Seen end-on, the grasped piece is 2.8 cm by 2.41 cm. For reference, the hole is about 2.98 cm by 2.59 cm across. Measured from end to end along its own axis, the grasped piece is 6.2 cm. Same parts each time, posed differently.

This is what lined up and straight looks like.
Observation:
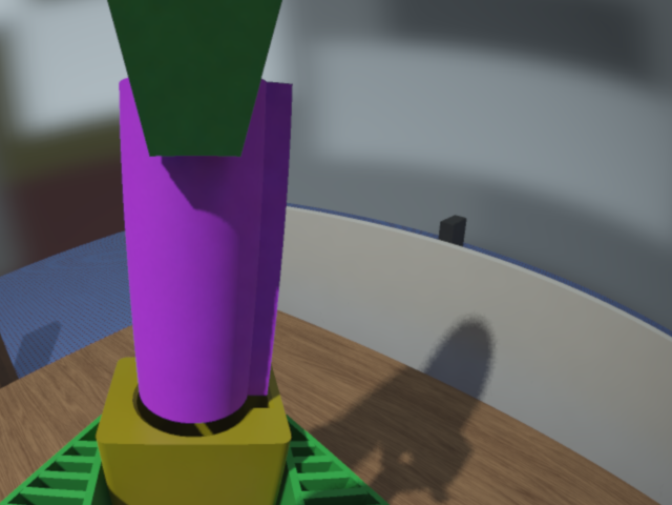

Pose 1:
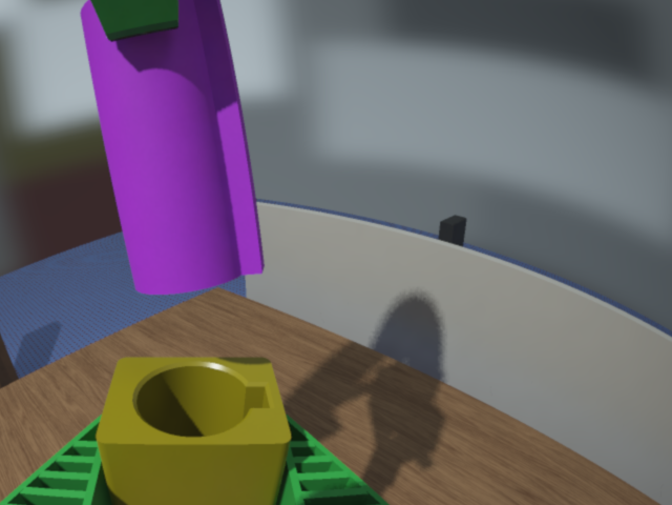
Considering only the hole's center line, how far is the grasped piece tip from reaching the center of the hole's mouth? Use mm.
24.1 mm
